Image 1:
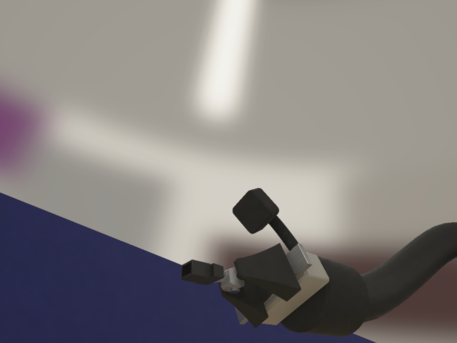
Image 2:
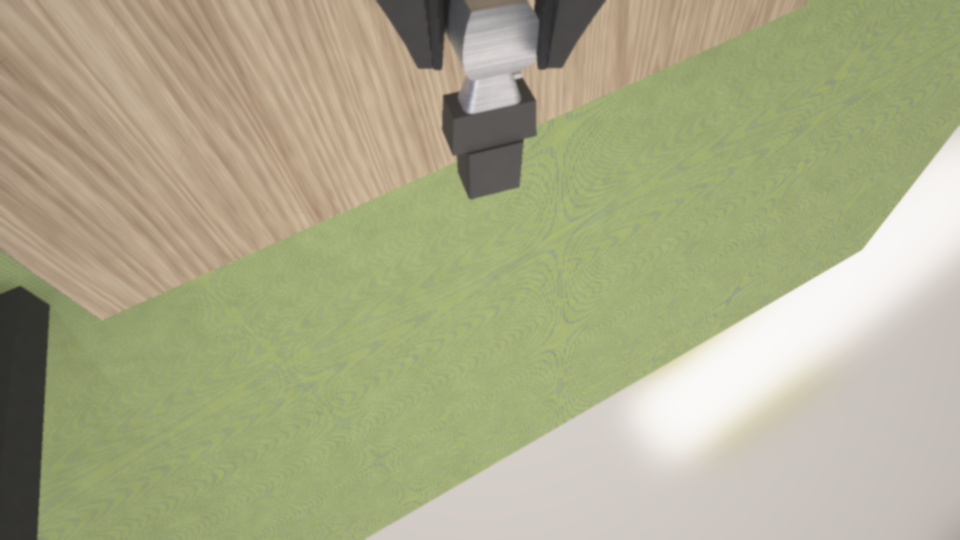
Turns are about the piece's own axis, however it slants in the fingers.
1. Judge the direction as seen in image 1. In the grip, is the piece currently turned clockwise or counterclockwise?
Clockwise

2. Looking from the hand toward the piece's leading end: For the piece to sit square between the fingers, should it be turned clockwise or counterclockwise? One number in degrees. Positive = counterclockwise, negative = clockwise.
-18

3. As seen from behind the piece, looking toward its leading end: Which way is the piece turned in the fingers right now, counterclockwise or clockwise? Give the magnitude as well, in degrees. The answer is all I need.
18° counterclockwise

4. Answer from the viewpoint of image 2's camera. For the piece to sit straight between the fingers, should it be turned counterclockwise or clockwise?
Clockwise

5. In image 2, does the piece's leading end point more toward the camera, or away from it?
Away
